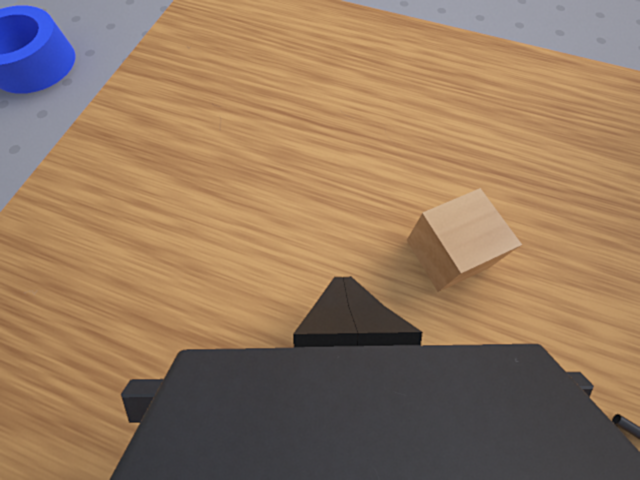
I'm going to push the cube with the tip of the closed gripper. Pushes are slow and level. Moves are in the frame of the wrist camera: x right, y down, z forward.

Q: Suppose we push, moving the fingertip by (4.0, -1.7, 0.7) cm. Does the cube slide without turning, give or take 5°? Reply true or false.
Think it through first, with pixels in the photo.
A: The push goes from (342, 293) to (435, 251).
In the photo, it goes mostly right.
The center of mass is at (458, 242).
The push's line passes through the center of mass.
Pushing right, through the center of mass, slides it with almost no turn.
Answer: true

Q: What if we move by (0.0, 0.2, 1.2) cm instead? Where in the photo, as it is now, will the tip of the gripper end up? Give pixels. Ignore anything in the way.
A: (340, 293)
